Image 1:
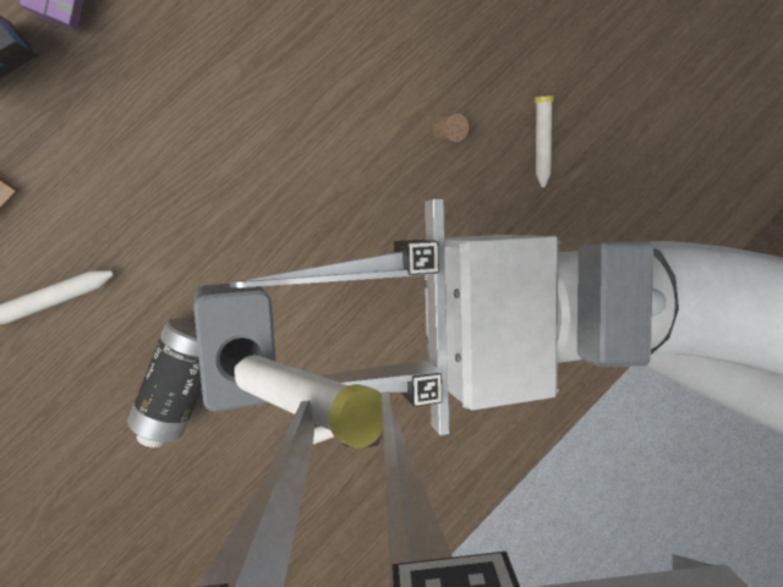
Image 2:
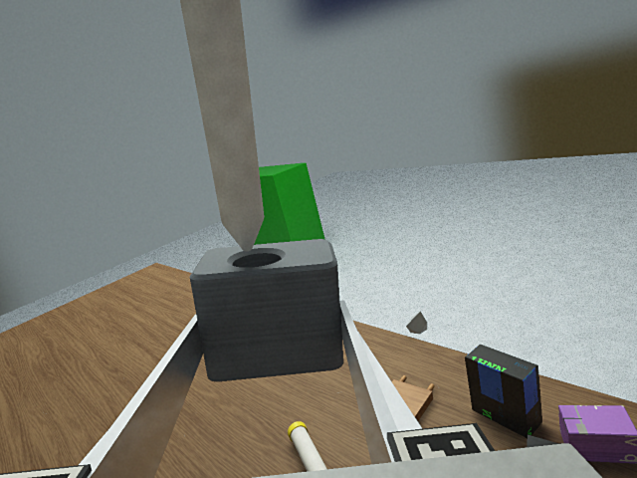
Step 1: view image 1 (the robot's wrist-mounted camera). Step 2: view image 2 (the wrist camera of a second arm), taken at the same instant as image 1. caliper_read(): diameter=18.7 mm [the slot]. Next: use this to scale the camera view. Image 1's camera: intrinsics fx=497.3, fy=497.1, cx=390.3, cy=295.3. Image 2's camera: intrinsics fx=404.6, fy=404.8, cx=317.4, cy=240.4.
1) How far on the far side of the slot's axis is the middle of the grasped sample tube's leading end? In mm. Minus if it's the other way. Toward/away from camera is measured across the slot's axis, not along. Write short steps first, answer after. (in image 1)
Image 1: tip at (239, 368), slot at (241, 358)
Image 2: tip at (247, 248), slot at (256, 257)
Let g be the gap along the axis, d the offset away from image 1's camera, and s the offset to the right in image 1
s ≈ -2.1 mm
In image 1 it looks 3.6 mm out along the axis: 0.25 g + 0.97 d + 0.02 s = 3.6
In image 2 it looks 3.7 mm out along the axis: 0.95 g - 0.02 d - 0.32 s = 3.7
Solving: g = 3.2 mm, d = 2.9 mm
Final answer: 2.9

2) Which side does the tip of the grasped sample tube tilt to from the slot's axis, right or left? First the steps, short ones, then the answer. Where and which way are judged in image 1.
Tip at (239, 368)
50 mm back along its center line: (295, 390)
If it were straight, that would be at (249, 405)
The difference has a component of 49.0 px right
At about 2.9 px/mm, that's 49.0 / 2.9 = 16.9 mm
Its tail end leans asin(16.9 / 50) = 20° that way, so its tip points left
Final answer: left
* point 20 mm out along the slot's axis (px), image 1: (245, 370)
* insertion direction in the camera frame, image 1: [-0.35, -0.13, 0.93]
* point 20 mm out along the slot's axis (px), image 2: (250, 205)
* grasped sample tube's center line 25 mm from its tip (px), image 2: (238, 191)
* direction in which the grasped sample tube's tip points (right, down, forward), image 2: [0.01, 0.80, 0.60]
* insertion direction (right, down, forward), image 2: [0.07, 0.95, 0.29]
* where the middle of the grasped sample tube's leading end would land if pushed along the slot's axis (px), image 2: (248, 256)
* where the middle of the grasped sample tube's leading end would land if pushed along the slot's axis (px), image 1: (238, 366)

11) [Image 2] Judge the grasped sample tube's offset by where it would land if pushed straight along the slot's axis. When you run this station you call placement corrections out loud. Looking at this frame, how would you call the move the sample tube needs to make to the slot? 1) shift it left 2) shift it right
2

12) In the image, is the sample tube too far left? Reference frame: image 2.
Yes
